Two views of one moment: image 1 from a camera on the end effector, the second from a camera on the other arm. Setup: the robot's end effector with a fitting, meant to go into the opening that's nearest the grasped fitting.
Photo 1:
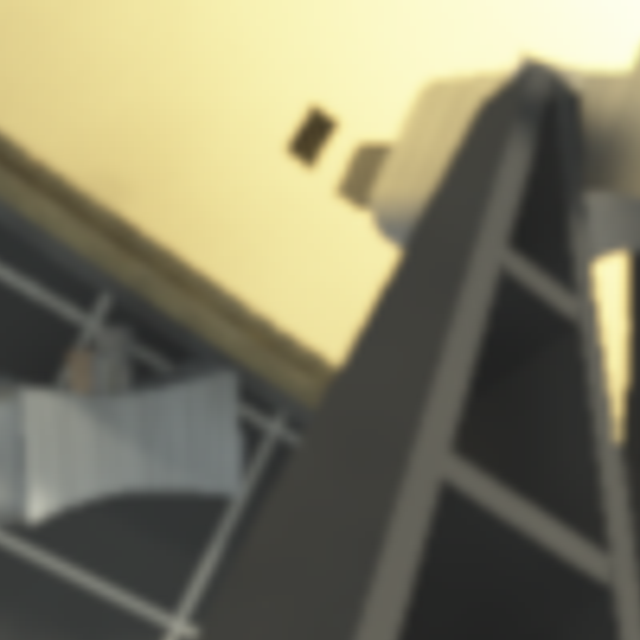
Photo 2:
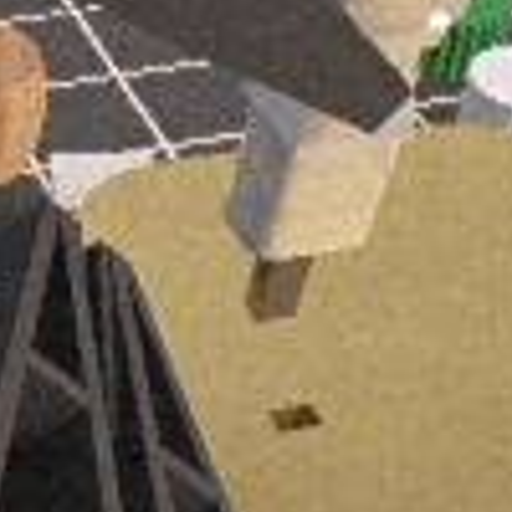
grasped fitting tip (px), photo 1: (356, 177)
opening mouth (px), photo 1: (312, 136)
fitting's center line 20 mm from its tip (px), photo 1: (478, 169)
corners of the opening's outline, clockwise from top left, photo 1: (312, 100), (342, 122), (312, 173), (281, 151)
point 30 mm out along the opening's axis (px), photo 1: (455, 128)
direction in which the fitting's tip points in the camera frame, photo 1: [-0.61, 0.01, 0.79]
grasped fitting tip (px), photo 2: (268, 311)
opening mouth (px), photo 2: (295, 418)
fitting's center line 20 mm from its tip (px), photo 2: (307, 181)
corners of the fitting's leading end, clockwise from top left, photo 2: (242, 305), (282, 298), (295, 316), (254, 324)
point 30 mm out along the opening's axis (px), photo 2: (332, 233)
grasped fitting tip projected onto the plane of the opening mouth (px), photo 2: (249, 419)
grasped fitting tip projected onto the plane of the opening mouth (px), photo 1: (276, 178)

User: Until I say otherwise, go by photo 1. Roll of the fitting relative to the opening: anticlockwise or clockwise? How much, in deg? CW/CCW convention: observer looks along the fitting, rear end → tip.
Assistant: Unclear from this view: somewhere between 10° clockwise and 19° anticlockwise. I'd look again from closer, or from another side.

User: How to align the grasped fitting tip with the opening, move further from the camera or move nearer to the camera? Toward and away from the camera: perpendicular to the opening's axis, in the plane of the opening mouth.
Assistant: further

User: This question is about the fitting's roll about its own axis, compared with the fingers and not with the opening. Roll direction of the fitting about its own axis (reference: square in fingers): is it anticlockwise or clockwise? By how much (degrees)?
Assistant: Can't tell exactly from this view: somewhere between 8° clockwise and 21° anticlockwise. I'd look again from closer, or from another side.

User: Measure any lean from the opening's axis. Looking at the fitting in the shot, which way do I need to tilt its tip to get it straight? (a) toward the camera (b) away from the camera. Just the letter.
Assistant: b

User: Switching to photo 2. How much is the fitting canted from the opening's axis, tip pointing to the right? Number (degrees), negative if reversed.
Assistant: -5

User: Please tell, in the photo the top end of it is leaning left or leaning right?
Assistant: right
